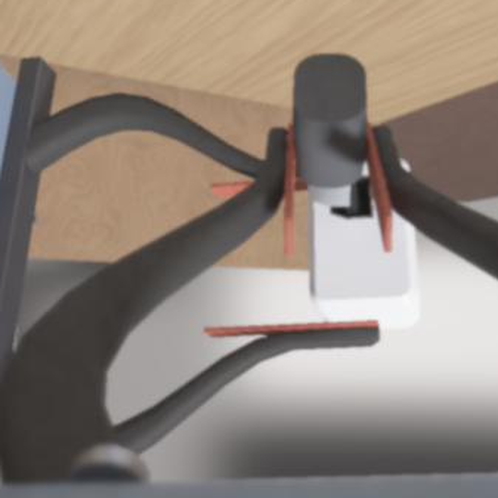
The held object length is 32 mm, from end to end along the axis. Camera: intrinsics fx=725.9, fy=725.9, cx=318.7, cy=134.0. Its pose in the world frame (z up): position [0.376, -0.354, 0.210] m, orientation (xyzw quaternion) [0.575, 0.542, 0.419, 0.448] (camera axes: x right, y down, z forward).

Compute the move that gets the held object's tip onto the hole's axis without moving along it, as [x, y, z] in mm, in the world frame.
[-0.3, 3.6, 0.2]

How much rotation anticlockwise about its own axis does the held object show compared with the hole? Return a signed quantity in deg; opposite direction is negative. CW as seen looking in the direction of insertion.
-1

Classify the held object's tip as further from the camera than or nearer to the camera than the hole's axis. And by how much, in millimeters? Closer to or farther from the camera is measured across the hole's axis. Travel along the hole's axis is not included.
Further, 1 mm

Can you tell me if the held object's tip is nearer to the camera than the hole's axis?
No

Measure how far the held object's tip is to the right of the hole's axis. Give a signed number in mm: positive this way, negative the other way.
-3

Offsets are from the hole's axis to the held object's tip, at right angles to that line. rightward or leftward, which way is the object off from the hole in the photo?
leftward

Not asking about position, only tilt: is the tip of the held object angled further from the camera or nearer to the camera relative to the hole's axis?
Nearer

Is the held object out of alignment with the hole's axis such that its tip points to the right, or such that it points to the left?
Left

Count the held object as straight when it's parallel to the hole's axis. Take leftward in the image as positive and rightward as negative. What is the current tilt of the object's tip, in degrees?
9°

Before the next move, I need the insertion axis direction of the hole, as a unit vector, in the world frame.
[0.98, 0.08, 0.19]

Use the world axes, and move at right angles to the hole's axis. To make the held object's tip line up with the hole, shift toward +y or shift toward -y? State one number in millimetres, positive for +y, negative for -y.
4
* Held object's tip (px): (330, 188)
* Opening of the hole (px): (351, 197)
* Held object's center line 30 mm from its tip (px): (329, 93)
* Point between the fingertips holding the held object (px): (329, 137)
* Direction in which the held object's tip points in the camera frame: [0.01, 0.57, 0.82]
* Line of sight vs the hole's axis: 21°
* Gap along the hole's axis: 4 mm
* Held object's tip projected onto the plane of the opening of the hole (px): (332, 196)
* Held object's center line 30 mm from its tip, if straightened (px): (306, 120)
